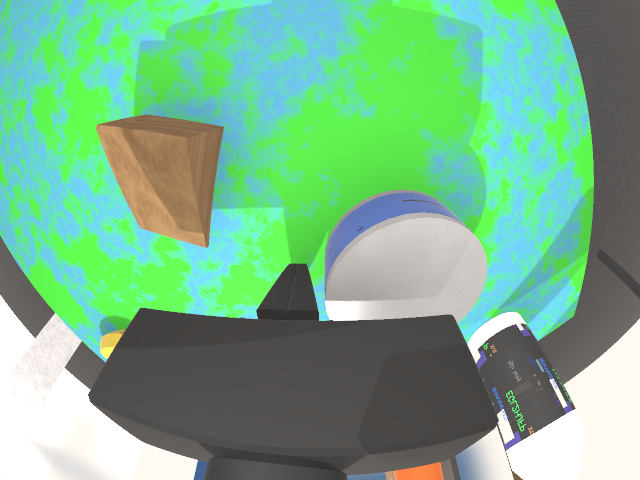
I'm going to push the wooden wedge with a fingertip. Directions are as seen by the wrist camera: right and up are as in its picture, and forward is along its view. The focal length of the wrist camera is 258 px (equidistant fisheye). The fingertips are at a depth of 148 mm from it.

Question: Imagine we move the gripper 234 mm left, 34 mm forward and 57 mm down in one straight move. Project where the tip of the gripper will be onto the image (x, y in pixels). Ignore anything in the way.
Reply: [84, 312]

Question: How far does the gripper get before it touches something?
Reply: All the way
